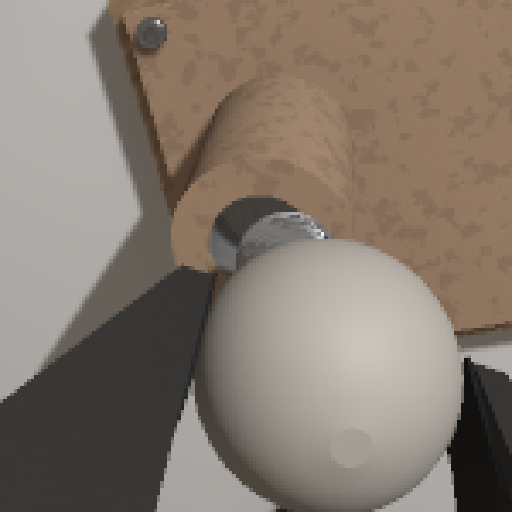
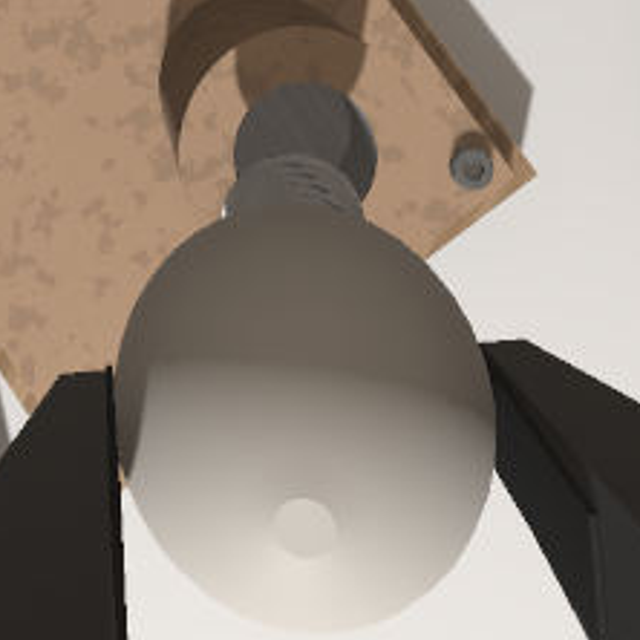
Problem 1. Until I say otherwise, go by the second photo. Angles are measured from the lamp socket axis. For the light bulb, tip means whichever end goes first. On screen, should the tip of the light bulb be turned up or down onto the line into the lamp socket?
down
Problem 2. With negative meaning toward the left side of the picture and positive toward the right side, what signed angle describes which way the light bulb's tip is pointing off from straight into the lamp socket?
+8°
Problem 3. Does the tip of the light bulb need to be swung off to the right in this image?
No.
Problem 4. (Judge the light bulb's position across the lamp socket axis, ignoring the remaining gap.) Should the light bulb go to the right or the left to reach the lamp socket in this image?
The right
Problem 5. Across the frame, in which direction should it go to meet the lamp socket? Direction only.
right
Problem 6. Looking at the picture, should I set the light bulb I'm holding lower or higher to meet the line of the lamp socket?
higher
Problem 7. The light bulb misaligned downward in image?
Yes
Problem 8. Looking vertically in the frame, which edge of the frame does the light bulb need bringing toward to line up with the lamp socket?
The top edge
